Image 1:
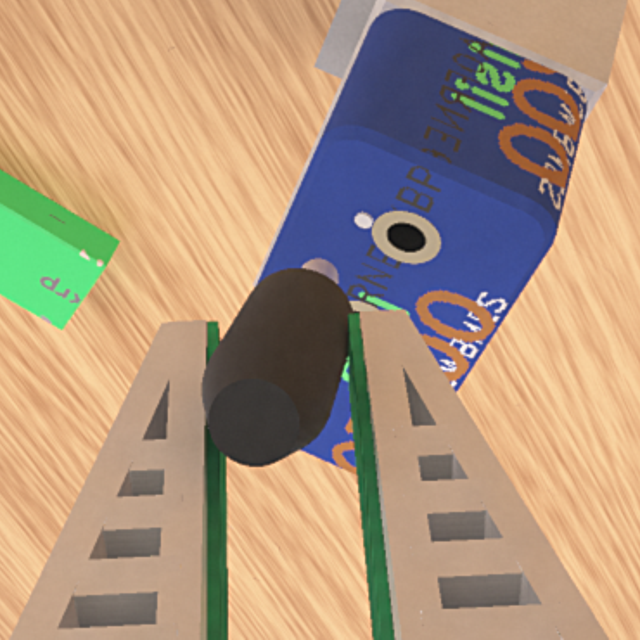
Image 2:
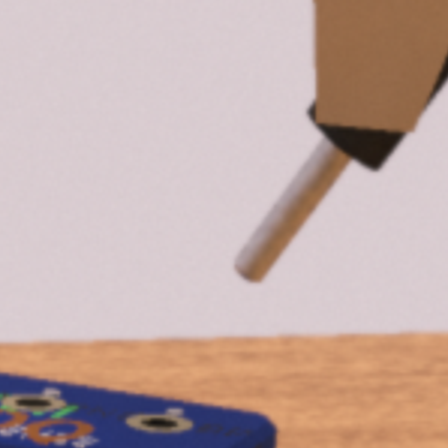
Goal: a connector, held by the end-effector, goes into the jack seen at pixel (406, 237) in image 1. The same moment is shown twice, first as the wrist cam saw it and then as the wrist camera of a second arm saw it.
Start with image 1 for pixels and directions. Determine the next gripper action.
Tilt the connector's rear end 33° away from the camera, pivoting on its tip. Move the connector 7 mm right and 7 mm away from the camera. Then push it straight in.
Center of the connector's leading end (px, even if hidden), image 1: x=319, y=276
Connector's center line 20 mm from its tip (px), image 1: x=295, y=329
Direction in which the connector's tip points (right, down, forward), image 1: [0.14, -0.16, 0.98]
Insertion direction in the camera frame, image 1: [0.30, -0.64, 0.71]
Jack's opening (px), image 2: x=159, y=423
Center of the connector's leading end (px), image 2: x=244, y=274
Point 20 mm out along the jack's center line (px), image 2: x=169, y=244
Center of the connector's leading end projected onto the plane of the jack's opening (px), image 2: x=233, y=417
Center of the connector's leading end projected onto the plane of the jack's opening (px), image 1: x=361, y=171

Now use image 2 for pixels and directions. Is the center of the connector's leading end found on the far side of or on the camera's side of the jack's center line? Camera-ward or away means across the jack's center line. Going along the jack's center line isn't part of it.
Far side
